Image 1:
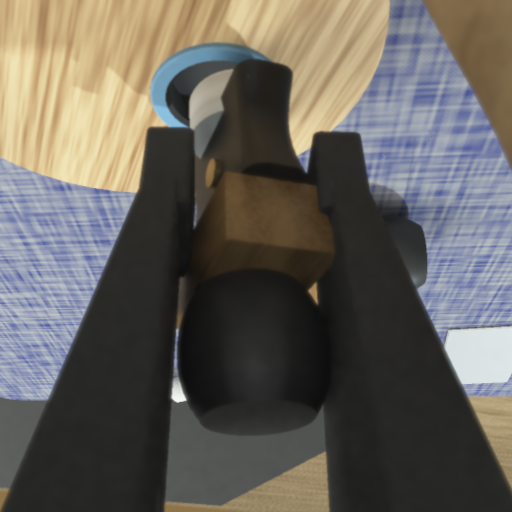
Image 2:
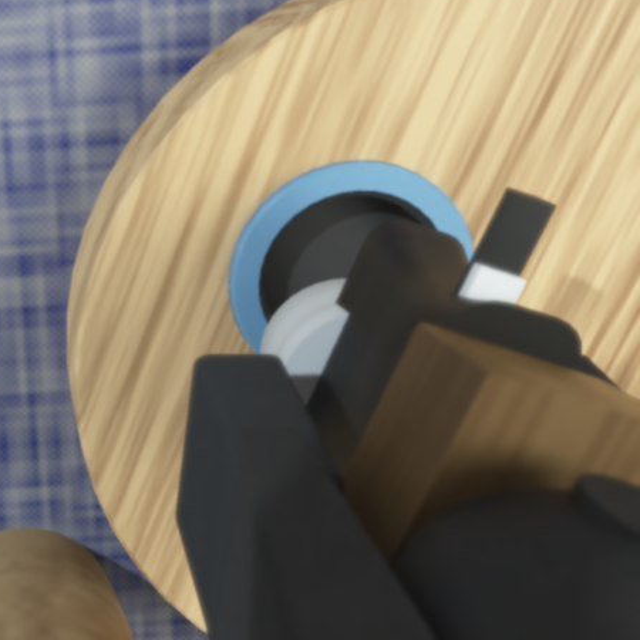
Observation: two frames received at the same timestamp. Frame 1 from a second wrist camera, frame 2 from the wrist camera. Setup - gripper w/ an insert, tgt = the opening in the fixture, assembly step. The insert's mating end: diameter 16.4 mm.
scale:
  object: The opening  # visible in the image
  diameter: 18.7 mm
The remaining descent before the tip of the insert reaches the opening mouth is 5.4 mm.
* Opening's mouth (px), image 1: [218, 99]
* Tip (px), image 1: [234, 100]
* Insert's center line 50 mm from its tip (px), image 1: [253, 359]
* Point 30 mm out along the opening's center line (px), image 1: [216, 230]
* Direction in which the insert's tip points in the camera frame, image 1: [-0.03, -0.84, 0.54]
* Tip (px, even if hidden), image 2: [337, 349]
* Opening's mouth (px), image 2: [353, 280]
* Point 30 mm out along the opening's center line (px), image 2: [489, 410]
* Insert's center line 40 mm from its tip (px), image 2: [514, 598]
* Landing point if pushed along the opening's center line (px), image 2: [320, 328]
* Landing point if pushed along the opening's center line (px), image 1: [234, 78]

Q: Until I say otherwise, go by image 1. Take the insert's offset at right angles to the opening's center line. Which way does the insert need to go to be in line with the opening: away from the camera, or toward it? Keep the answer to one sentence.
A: It needs to go away from the camera.

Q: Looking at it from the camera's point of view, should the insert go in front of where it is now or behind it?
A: behind

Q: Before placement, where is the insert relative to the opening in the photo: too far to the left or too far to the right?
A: It's too far to the right.

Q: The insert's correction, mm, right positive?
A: -3 mm

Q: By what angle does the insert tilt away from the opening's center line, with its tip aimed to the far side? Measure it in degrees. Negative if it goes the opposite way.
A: 0

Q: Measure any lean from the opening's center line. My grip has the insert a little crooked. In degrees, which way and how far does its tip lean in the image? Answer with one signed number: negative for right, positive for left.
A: 3°
